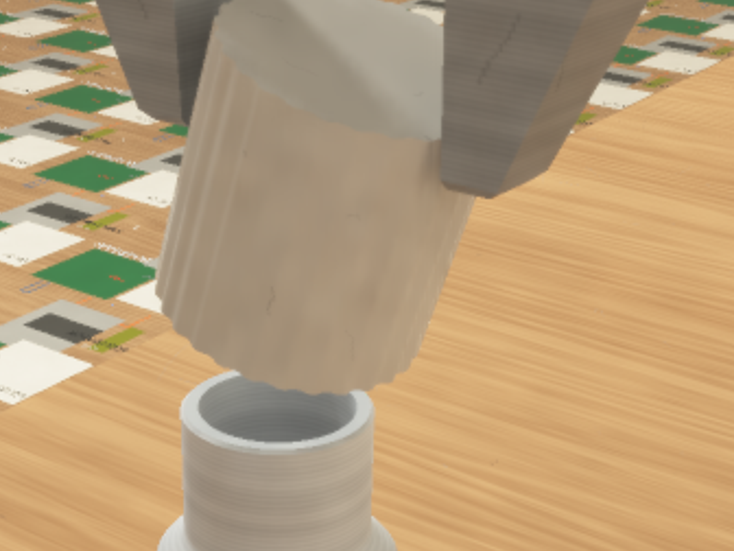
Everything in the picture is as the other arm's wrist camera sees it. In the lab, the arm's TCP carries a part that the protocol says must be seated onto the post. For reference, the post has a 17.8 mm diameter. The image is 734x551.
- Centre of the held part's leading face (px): (289, 306)
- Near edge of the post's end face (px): (277, 451)
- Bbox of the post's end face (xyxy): [180, 364, 374, 451]
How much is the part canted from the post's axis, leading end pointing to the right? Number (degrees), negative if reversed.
-14
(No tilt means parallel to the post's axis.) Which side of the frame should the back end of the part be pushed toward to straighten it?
Left
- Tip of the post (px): (277, 405)
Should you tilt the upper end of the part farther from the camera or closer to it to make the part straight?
farther
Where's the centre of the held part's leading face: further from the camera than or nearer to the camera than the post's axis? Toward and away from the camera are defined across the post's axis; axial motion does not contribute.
Nearer
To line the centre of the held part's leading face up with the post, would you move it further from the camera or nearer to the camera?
Further
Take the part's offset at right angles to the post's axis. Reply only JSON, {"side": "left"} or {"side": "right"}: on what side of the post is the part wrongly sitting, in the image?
{"side": "right"}
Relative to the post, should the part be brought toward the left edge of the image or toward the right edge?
It should be brought toward the left edge.
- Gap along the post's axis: 12.0 mm
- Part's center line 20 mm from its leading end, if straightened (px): (290, 71)
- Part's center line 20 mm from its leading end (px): (351, 98)
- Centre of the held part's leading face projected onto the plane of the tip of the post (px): (288, 432)
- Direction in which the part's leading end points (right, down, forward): [-0.24, 0.73, 0.64]
